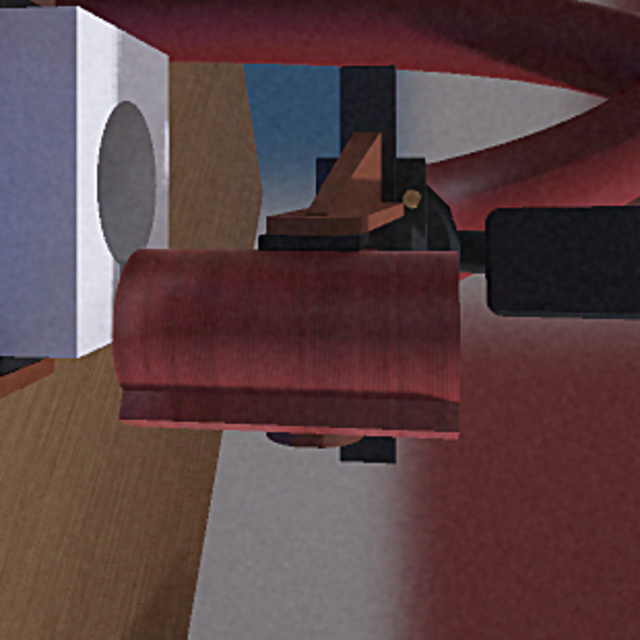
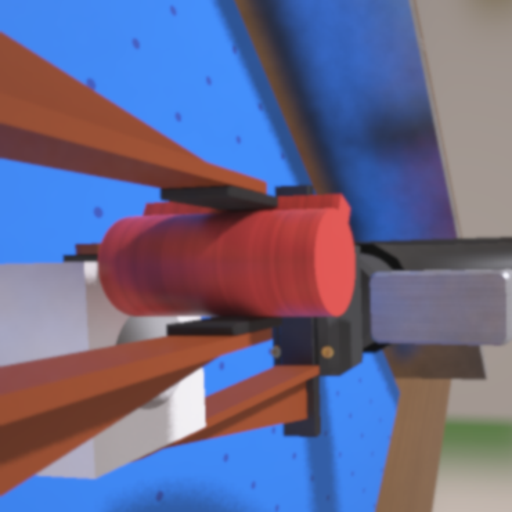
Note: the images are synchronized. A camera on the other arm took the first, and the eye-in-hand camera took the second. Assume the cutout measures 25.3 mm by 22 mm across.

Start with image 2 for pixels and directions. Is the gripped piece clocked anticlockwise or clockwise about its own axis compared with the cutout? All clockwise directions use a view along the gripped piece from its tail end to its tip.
clockwise

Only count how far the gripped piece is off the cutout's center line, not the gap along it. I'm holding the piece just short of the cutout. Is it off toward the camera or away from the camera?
It's off toward the camera.

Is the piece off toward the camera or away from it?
toward

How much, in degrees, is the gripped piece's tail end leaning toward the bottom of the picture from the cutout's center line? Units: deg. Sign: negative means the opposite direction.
0.0
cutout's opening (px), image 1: x=129, y=184
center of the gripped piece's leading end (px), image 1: x=140, y=322
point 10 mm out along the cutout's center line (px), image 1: x=203, y=184
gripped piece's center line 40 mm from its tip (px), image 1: x=436, y=329
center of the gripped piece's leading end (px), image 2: x=137, y=266
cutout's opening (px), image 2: x=153, y=356
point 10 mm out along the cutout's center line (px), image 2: x=196, y=356
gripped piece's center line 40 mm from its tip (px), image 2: x=323, y=262
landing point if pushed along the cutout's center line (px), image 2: x=137, y=266
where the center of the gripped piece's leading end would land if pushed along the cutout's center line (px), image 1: x=138, y=322

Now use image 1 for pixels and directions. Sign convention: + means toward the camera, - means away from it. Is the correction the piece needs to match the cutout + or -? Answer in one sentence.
The correction is +.
